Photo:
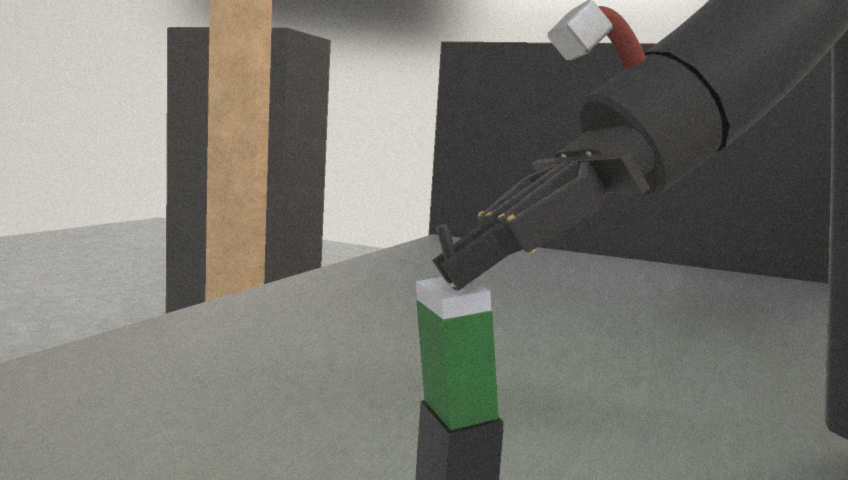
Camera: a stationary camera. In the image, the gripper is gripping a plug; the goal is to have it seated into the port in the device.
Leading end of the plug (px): (459, 287)
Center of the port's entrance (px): (455, 288)
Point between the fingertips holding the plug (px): (445, 274)
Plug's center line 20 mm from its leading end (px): (450, 255)
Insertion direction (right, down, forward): [0.08, 0.98, 0.20]
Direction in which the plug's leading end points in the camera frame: [0.27, 0.96, 0.08]
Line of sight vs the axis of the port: 74 deg
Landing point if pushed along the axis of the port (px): (459, 291)

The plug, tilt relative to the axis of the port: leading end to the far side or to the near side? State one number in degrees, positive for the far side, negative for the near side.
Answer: -7

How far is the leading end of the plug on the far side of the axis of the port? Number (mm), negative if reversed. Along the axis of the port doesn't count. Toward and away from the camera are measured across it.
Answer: -5.6

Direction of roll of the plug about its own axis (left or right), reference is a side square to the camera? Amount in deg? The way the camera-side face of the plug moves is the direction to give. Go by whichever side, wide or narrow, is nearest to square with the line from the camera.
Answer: Unclear from this view: probably between 26 deg left and 8 deg right. I'd look again from closer, or from another side.

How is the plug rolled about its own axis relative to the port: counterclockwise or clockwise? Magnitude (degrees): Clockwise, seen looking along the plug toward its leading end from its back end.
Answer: Unclear from this view: probably between 33 deg clockwise and 1 deg counterclockwise. I'd look again from closer, or from another side.

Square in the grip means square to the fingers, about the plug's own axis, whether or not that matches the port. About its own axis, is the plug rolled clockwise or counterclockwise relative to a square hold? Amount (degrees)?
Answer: Unclear from this view: somewhere between 37 deg clockwise and 4 deg clockwise. A closer look or another angle would help.

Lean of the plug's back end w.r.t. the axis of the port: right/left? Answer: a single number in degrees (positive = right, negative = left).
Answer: -12

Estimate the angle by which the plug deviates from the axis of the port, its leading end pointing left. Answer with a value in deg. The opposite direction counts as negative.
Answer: -12
